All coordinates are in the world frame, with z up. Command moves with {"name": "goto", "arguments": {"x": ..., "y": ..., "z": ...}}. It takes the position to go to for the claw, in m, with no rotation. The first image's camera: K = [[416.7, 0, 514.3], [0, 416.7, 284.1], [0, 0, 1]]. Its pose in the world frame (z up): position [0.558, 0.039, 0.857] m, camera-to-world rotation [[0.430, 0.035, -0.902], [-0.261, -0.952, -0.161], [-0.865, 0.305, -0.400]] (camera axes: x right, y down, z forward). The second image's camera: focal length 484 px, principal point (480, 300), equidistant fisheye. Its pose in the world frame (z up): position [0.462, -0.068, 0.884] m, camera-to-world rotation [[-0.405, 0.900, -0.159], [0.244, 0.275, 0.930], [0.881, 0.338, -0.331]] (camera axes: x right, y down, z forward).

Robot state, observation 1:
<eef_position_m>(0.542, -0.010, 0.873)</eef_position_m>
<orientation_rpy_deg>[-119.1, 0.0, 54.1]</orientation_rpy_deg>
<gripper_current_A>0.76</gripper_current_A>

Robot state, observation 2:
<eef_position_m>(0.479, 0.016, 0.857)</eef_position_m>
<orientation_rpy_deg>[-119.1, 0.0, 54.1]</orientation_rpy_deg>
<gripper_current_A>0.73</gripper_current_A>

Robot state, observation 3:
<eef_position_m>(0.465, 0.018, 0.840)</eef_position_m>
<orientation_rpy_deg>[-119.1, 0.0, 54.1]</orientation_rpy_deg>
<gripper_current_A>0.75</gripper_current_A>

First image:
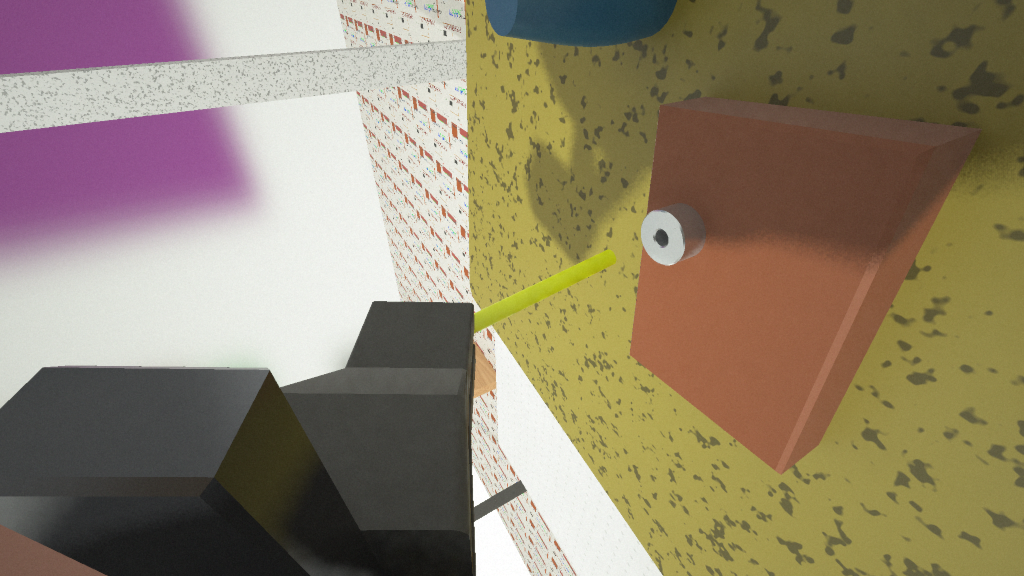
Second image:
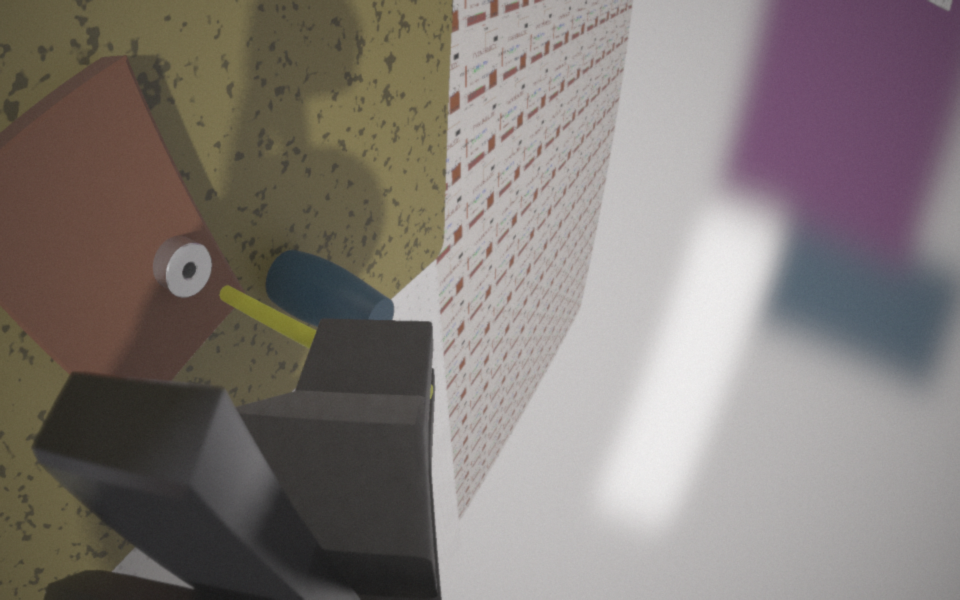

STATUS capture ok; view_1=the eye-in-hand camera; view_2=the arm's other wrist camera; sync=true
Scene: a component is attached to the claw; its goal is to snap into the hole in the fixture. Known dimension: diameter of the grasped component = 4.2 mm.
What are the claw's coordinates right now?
(0.465, 0.018, 0.840)
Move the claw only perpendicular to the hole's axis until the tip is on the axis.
{"name": "goto", "arguments": {"x": 0.465, "y": 0.018, "z": 0.840}}
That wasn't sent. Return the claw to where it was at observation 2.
{"name": "goto", "arguments": {"x": 0.479, "y": 0.016, "z": 0.857}}
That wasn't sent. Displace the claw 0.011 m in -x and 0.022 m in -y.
{"name": "goto", "arguments": {"x": 0.454, "y": -0.004, "z": 0.840}}
